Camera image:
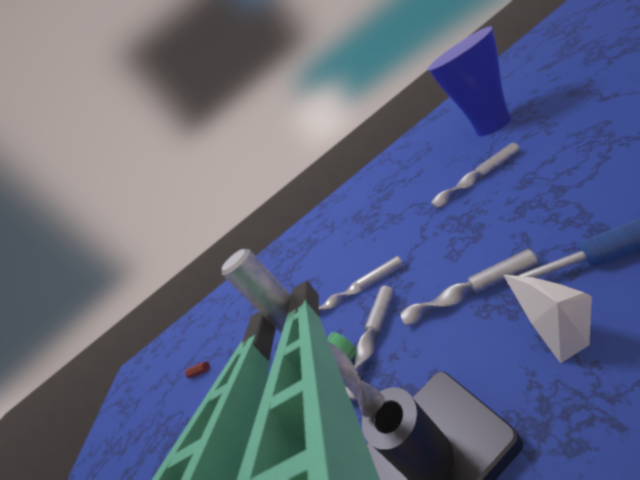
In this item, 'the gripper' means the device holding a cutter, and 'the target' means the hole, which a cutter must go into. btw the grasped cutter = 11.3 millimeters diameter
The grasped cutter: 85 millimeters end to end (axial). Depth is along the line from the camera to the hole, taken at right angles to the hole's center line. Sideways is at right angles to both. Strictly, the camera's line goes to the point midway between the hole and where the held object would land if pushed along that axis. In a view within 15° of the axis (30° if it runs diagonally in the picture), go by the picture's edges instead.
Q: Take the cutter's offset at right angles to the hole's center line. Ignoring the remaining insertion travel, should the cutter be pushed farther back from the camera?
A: No.
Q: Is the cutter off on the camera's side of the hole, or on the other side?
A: the other side
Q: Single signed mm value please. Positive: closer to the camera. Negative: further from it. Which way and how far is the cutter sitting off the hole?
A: -6.3
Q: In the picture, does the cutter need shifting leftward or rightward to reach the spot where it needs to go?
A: It needs shifting rightward.
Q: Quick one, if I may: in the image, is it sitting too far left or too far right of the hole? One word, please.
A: left
